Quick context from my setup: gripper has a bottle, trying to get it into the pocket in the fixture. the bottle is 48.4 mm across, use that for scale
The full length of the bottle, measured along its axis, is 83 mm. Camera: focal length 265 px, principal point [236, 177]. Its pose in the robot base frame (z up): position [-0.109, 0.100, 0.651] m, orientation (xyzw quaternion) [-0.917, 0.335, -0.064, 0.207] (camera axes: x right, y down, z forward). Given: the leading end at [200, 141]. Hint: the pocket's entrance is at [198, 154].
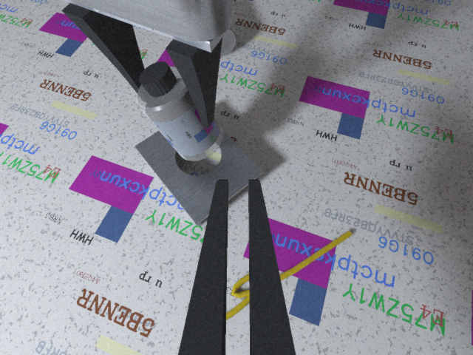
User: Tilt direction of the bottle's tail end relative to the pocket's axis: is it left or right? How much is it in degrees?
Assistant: left, 14 degrees
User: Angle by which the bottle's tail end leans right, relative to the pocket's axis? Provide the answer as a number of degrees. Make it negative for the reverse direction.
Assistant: -14
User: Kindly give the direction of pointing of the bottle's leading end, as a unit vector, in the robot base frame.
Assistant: [0.15, -0.26, -0.95]
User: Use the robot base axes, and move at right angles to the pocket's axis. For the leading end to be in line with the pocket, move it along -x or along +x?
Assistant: -x
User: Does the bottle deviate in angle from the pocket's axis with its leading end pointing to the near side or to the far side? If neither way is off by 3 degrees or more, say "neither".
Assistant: near side
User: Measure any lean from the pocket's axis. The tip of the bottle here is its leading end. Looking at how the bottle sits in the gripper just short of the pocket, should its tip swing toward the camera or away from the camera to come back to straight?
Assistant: Its tip should swing 10° away from the camera.
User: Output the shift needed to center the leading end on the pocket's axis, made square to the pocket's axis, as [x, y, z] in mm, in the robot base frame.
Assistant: [-4.3, 5.9, 0.0]
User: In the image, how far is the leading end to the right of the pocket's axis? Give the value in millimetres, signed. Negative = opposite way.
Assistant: 6
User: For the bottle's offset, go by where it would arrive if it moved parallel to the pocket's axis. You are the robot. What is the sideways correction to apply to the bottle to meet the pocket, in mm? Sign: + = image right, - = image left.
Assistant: -6 mm
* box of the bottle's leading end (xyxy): [180, 123, 222, 160]
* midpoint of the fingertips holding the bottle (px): [177, 111]
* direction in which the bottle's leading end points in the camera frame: [0.30, 0.49, 0.82]
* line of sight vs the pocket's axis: 31 degrees
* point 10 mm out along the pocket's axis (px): [196, 150]
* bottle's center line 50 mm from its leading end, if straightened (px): [192, 107]
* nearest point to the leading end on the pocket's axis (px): [193, 139]
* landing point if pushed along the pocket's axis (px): [204, 156]
